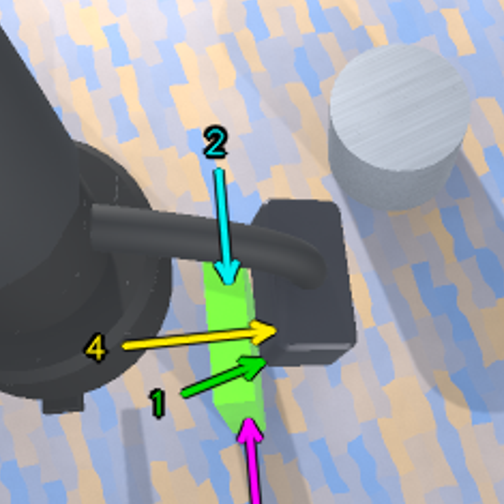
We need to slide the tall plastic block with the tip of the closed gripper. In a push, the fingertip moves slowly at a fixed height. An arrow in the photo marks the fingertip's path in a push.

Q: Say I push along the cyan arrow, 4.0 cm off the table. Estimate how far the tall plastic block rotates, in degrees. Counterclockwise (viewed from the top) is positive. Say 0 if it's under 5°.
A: 0

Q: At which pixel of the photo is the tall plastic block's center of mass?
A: (236, 343)

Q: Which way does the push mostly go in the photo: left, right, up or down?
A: down

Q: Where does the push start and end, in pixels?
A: From (218, 171) to (228, 280)
